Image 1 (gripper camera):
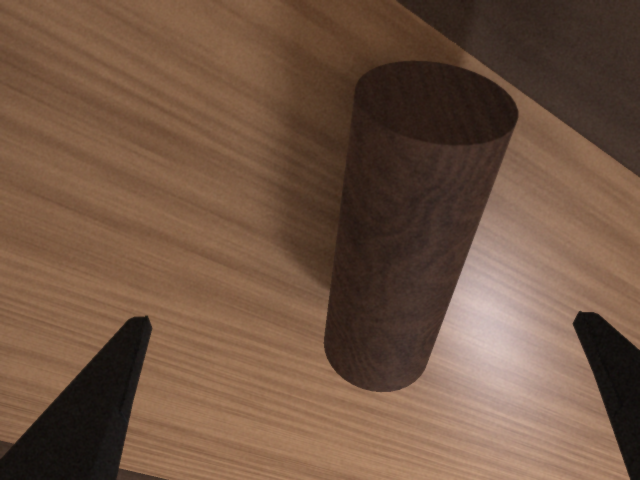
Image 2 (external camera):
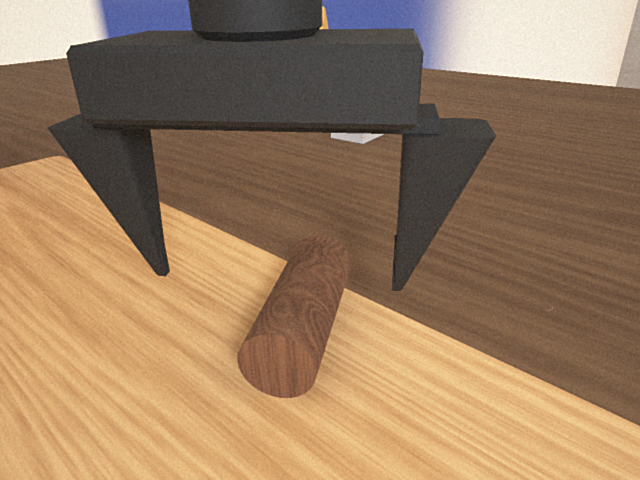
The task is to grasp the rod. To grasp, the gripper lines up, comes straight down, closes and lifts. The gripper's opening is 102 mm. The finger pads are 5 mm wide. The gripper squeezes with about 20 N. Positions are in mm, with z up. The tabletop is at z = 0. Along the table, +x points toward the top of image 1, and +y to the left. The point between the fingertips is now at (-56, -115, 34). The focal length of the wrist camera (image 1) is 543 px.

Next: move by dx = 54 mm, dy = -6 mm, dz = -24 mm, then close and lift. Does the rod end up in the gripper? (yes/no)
no

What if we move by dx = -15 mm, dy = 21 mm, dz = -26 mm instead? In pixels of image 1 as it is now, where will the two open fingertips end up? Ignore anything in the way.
(107, 282) and (454, 278)

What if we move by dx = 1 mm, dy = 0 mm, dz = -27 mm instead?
(170, 240) and (542, 236)

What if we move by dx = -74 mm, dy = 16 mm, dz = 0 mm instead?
(151, 457) and (455, 453)
